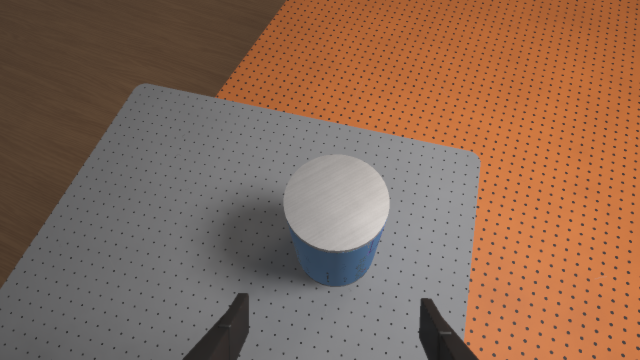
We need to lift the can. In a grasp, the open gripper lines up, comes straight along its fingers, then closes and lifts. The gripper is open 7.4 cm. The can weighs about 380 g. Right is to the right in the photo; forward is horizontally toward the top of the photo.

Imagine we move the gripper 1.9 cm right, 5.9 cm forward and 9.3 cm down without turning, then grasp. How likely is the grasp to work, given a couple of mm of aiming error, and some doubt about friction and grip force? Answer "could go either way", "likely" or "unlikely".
unlikely

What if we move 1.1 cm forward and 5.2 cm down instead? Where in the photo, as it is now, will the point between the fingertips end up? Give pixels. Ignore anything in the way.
[332, 307]

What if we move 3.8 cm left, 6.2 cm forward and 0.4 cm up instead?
[256, 184]

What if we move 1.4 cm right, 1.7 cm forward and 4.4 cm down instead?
[358, 294]

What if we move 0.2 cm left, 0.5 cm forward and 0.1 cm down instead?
[329, 304]

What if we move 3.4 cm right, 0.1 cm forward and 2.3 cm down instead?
[401, 319]

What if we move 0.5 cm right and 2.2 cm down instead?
[344, 321]
